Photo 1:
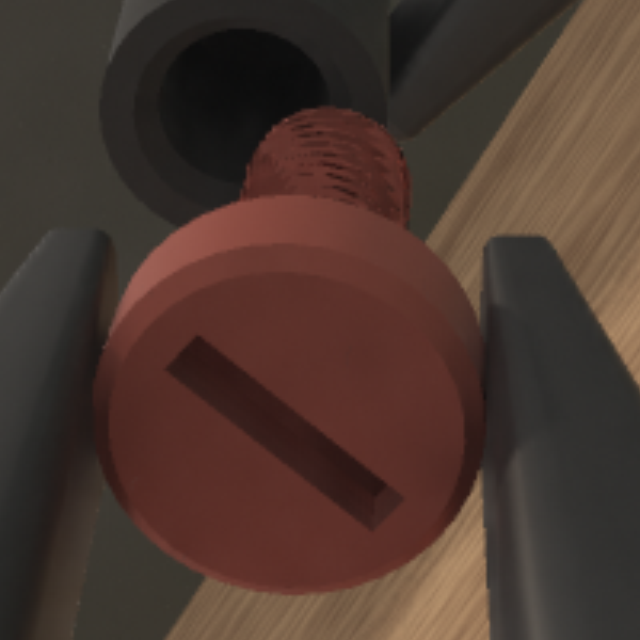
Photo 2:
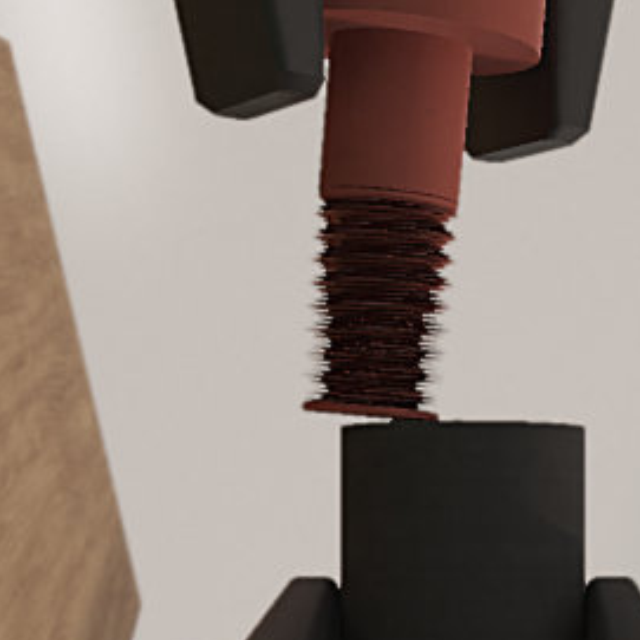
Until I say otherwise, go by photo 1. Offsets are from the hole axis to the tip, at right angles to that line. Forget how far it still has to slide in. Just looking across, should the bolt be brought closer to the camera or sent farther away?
closer
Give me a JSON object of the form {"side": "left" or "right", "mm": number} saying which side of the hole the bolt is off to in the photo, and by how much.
{"side": "right", "mm": 5}
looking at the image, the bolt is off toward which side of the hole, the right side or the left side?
the right side
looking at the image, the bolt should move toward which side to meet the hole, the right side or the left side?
the left side
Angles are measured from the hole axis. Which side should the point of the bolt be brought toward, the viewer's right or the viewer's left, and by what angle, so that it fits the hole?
The viewer's left, 2.6°
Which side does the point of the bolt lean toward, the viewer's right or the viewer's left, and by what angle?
The viewer's right, 2.6°
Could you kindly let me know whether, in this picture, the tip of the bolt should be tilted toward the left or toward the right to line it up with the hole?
The tip should be tilted toward the left.
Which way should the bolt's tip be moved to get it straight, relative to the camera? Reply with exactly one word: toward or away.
toward
